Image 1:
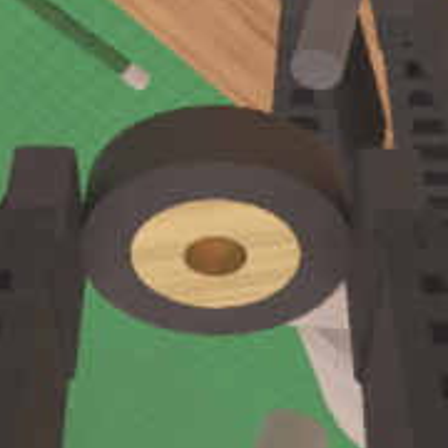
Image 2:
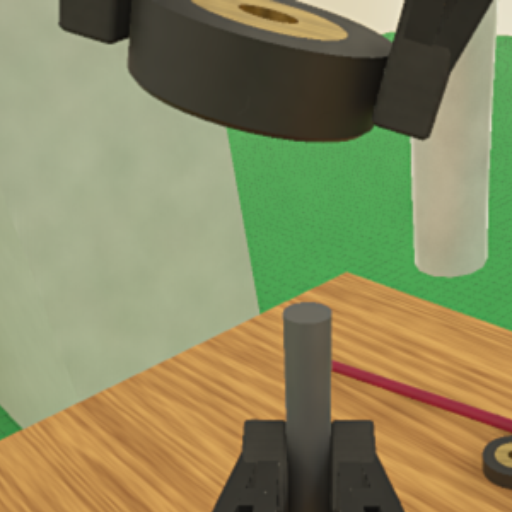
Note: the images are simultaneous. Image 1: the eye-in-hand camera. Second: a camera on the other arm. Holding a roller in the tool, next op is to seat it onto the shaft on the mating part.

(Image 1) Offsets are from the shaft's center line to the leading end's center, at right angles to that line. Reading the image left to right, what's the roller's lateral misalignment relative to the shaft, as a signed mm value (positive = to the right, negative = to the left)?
-8 mm
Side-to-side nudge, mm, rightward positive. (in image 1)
8 mm
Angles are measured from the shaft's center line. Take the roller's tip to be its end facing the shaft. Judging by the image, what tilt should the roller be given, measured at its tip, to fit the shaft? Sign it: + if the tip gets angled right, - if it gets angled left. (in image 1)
14°
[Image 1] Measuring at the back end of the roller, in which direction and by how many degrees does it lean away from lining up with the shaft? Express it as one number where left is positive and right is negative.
-14°
